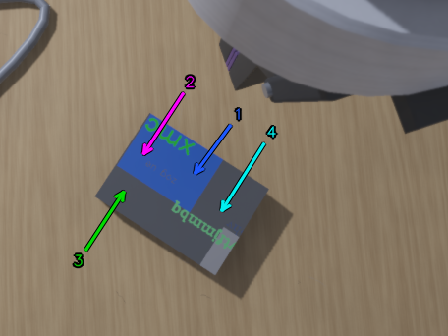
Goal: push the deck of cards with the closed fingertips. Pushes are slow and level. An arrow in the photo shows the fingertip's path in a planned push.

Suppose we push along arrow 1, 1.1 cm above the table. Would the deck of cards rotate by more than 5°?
No
